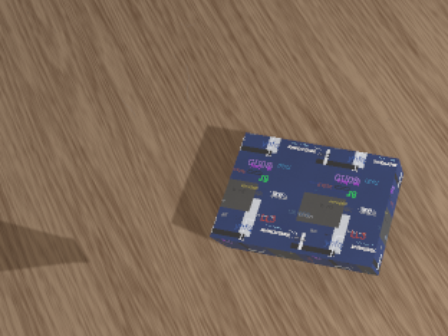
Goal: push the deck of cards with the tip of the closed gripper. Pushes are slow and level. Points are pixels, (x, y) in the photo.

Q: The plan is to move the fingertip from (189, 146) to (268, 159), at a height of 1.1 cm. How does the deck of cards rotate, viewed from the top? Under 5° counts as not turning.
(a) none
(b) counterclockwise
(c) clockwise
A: c
